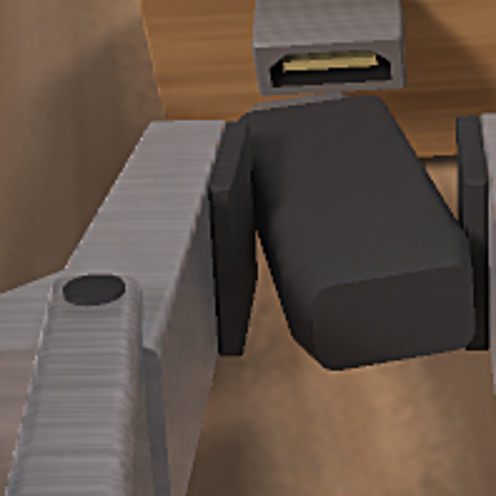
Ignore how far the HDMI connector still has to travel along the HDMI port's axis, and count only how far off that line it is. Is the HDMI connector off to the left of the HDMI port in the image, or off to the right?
It's off to the left.

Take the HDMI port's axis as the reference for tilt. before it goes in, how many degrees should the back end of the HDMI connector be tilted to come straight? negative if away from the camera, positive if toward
-21.5°

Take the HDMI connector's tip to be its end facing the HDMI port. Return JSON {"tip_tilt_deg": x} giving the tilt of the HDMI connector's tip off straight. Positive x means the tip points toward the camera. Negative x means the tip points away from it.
{"tip_tilt_deg": -21.5}

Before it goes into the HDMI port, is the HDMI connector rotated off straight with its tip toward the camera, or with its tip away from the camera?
It's rotated with its tip away from the camera.

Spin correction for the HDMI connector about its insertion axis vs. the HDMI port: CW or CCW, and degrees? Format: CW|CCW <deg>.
CCW 2.9

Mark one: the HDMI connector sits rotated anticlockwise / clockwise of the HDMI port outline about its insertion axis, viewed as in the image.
clockwise

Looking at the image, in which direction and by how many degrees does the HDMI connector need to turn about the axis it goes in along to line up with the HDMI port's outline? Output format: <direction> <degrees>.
counterclockwise 2.9

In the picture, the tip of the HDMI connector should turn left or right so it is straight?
right

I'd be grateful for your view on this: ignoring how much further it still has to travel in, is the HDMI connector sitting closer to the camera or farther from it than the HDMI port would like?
closer
